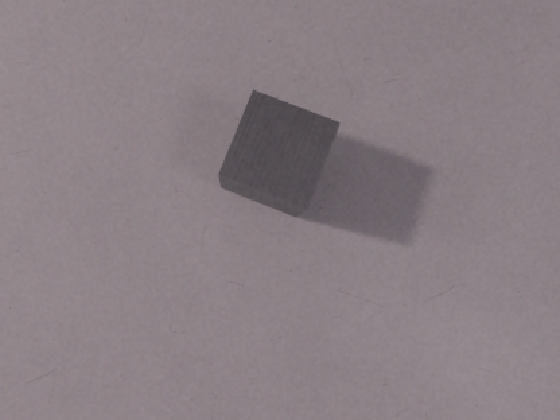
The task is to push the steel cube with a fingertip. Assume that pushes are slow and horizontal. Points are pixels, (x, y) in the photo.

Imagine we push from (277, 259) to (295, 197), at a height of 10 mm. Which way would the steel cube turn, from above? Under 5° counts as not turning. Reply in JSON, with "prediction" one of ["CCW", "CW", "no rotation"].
{"prediction": "CCW"}
